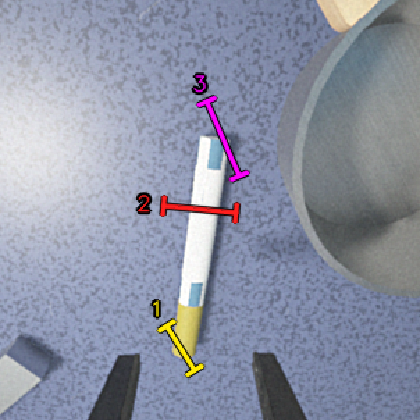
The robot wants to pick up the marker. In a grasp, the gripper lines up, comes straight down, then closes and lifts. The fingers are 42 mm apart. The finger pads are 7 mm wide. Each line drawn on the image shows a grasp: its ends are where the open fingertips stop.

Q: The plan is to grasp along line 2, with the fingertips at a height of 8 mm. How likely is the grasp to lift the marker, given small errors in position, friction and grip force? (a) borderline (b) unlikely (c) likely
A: c
